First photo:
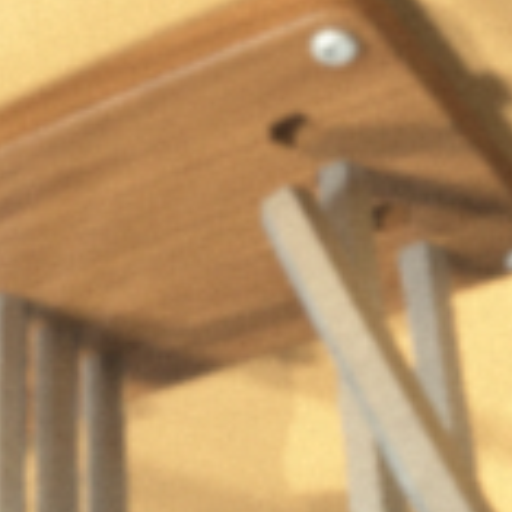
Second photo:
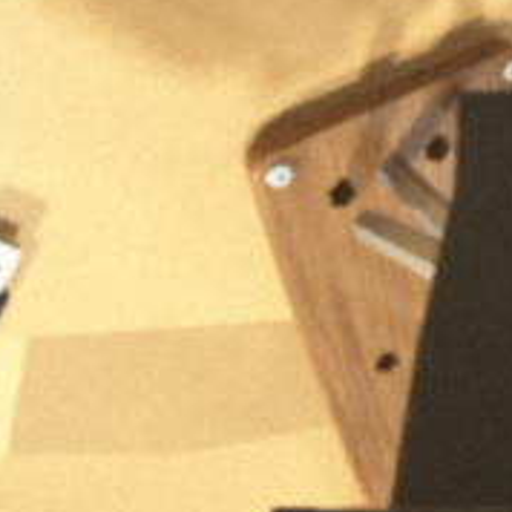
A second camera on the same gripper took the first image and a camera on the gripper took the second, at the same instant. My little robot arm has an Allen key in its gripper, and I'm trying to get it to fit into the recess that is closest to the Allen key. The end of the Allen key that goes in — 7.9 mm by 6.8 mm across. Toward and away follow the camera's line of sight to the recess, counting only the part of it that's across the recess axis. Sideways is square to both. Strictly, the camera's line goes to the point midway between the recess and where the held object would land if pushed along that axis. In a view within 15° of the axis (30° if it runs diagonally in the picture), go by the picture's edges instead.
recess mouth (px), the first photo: (297, 131)
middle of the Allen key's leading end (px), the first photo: (285, 203)
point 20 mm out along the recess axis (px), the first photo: (306, 259)
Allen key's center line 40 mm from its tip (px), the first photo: (416, 442)
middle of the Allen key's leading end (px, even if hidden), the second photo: (366, 224)
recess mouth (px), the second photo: (343, 193)
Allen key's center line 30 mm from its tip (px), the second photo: (427, 255)
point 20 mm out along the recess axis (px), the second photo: (384, 238)
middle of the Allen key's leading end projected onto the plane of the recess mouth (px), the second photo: (346, 201)
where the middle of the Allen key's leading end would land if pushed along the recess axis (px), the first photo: (281, 138)
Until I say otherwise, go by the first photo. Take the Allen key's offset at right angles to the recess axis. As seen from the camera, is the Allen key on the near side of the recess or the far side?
far
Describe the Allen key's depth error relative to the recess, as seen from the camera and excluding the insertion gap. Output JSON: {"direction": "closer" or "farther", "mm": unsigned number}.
{"direction": "farther", "mm": 1}
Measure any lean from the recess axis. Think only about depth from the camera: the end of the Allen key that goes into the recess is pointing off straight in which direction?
Away from the camera
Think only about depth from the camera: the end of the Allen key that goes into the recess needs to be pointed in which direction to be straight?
Toward the camera
